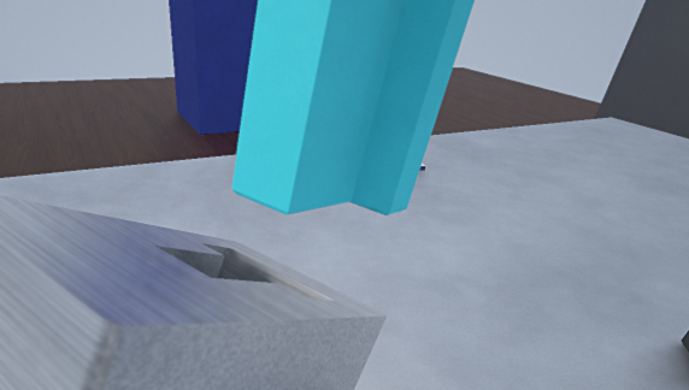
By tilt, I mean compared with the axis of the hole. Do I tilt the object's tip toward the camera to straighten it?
Yes.

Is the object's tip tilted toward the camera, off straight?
No.

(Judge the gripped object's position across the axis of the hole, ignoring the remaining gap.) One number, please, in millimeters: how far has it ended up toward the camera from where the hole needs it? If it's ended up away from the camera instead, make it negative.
+7 mm

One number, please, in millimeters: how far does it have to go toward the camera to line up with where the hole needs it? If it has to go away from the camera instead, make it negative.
-7 mm

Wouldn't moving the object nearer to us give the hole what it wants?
No

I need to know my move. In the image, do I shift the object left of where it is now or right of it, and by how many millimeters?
Left of it, 11 mm

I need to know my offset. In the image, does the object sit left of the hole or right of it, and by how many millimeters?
Right of it, 11 mm

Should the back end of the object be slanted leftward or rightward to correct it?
It should be slanted rightward.
